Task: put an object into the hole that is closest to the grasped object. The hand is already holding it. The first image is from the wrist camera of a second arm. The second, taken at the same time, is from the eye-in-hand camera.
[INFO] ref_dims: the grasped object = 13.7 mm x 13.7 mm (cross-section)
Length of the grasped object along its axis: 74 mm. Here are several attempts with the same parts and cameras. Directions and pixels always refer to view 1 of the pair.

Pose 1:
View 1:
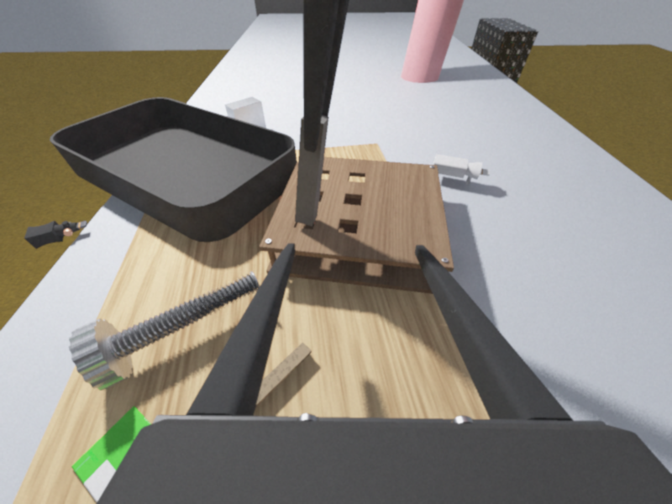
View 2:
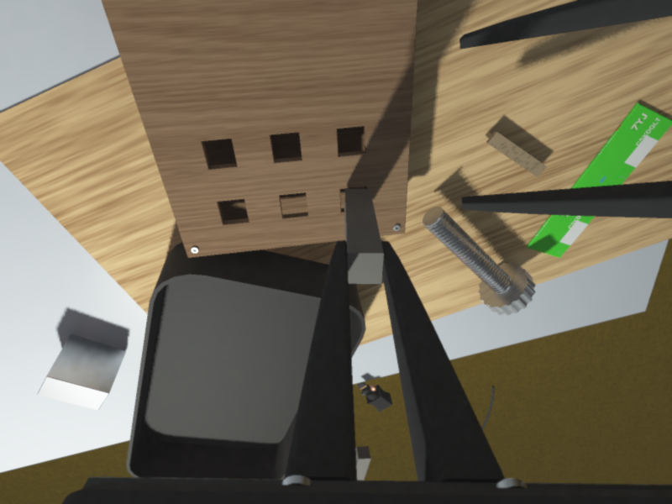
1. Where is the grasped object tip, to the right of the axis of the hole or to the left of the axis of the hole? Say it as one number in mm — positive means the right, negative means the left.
0.8
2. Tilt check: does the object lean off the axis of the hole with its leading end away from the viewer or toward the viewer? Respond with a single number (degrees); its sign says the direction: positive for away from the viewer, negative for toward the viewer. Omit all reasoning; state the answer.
-4
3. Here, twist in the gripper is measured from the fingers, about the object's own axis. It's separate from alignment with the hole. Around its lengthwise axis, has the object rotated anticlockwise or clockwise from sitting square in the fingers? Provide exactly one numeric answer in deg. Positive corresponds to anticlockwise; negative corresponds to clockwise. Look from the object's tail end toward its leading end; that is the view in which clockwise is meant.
0
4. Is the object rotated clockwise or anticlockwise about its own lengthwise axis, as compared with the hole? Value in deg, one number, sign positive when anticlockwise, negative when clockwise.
-4
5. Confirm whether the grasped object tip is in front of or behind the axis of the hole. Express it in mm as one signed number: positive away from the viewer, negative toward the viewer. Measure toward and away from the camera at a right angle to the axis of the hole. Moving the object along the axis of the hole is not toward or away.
-1.6
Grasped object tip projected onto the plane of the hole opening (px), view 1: [306, 223]

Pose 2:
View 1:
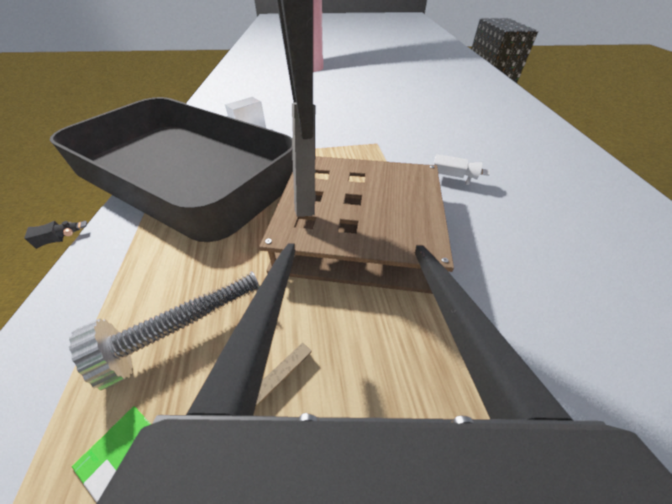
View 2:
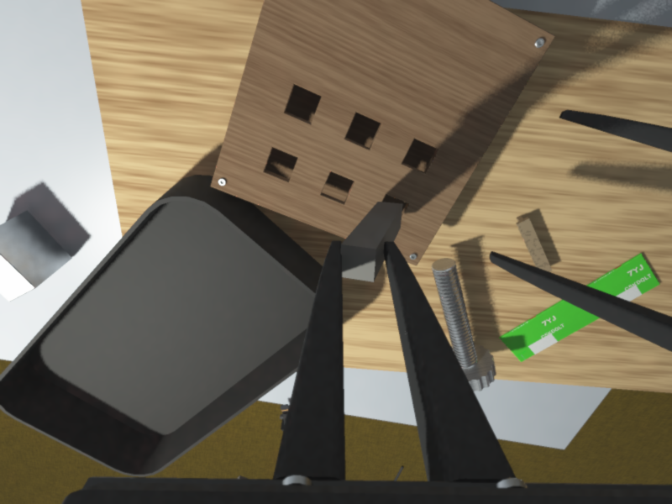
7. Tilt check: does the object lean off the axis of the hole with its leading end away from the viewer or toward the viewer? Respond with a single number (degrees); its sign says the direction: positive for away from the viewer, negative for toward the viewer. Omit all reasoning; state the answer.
-17
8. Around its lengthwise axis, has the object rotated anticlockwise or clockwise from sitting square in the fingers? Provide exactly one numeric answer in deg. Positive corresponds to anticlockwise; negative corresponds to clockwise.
-1
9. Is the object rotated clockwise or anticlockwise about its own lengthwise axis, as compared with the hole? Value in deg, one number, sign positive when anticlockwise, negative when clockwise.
22
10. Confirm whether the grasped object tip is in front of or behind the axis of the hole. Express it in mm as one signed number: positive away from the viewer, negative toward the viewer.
2.3
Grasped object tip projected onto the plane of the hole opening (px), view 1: [305, 219]
